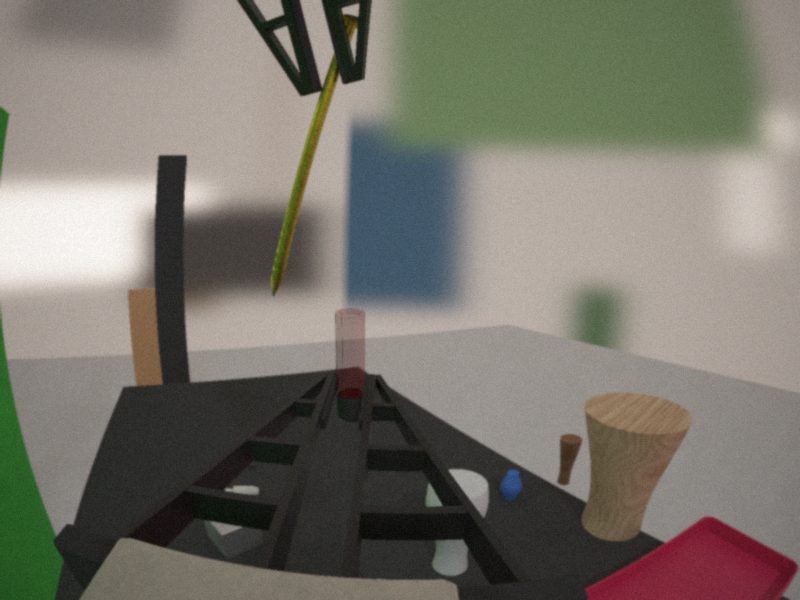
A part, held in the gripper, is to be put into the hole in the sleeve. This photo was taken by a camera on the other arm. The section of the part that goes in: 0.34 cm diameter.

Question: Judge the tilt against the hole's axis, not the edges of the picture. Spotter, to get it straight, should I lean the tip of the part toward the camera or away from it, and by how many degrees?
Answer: Toward the camera, 5.0°
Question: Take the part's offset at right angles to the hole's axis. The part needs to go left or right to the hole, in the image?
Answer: Right
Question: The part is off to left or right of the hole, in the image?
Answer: Left
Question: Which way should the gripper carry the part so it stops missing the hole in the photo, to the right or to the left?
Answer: It should carry it to the right.
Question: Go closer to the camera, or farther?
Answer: Farther.
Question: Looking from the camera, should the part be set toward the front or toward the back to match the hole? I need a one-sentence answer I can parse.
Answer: It should be set toward the back.
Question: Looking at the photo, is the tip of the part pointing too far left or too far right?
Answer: It's pointing too far left.
